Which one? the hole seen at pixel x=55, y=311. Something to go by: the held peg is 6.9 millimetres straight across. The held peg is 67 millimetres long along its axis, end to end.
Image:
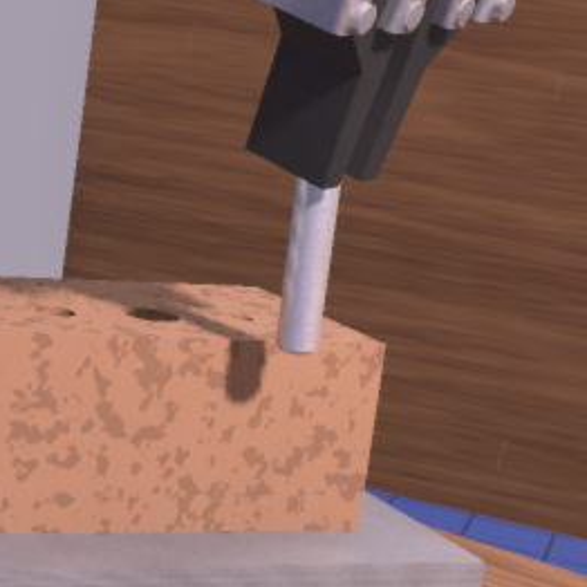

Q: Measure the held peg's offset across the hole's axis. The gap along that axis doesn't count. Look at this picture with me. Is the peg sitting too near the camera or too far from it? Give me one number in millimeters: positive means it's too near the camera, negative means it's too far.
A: +9.0 mm

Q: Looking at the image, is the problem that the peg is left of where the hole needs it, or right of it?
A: It's right of it.

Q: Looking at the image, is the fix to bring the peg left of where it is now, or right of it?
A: The fix is to bring it left.
